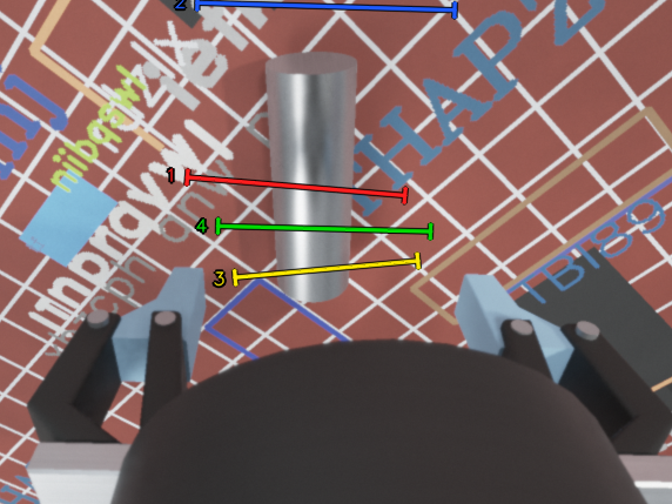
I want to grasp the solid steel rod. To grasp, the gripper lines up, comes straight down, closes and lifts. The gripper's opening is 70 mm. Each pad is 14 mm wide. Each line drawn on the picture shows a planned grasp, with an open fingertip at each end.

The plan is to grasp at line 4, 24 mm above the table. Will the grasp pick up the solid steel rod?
No.
